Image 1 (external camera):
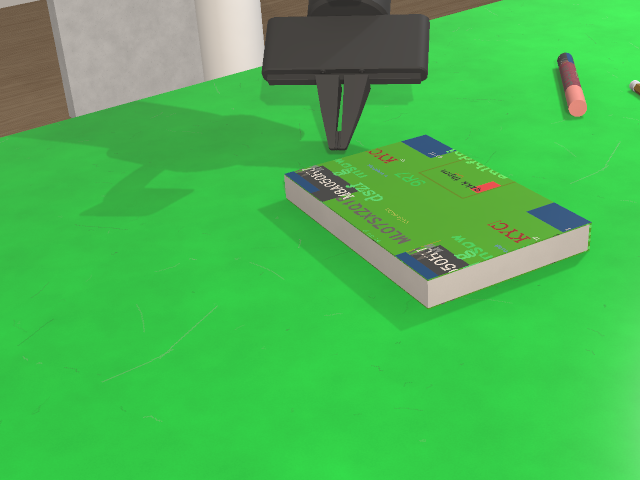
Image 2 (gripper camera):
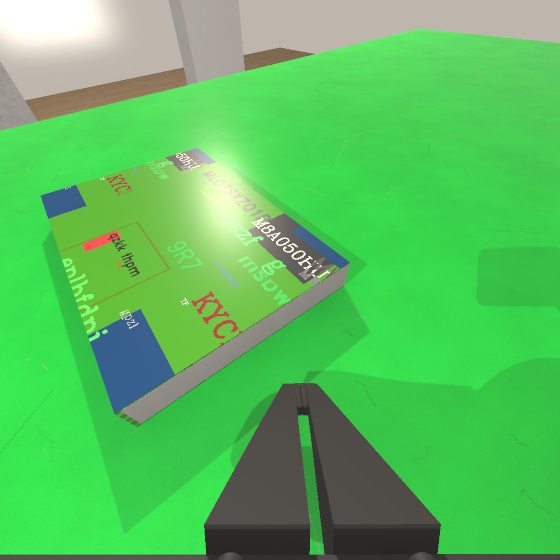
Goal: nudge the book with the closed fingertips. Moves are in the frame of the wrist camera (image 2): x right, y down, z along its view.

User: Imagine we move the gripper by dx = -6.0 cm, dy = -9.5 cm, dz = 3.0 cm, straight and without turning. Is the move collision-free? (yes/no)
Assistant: yes

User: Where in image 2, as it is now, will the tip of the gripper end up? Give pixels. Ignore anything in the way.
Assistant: (188, 194)

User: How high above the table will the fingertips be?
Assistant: 5.3 cm

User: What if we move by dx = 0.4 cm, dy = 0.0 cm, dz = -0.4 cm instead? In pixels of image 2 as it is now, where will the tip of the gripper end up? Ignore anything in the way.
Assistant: (309, 390)

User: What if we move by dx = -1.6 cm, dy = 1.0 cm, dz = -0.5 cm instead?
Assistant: (263, 415)

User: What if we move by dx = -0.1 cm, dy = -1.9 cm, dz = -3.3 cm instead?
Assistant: (304, 368)
